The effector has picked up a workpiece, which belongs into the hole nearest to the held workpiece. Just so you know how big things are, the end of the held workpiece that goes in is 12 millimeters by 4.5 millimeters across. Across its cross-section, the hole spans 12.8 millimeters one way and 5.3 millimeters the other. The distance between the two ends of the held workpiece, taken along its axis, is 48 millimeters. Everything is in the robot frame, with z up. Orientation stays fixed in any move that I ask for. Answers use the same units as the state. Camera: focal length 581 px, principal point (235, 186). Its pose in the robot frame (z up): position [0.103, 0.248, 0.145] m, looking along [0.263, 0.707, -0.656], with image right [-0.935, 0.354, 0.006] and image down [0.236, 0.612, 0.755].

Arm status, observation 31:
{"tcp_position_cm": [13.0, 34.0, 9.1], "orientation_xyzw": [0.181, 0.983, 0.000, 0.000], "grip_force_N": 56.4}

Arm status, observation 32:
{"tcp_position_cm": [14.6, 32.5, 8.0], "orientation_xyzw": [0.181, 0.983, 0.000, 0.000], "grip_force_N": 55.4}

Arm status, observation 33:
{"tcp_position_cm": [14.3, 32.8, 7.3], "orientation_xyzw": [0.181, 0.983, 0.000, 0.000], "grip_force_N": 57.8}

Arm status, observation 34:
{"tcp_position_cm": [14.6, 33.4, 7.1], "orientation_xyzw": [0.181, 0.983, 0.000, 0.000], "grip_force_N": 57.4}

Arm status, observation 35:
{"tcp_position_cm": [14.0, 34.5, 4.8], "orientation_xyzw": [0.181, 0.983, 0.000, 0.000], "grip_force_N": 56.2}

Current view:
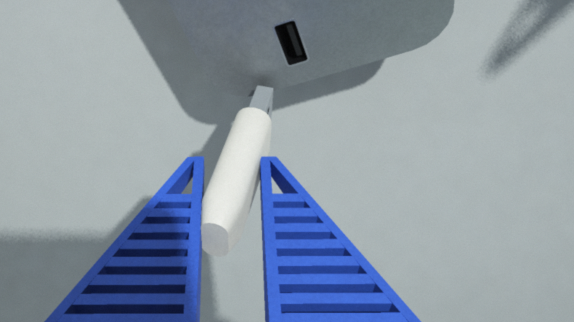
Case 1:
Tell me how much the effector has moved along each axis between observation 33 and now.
[-0.3, 1.7, -2.5]
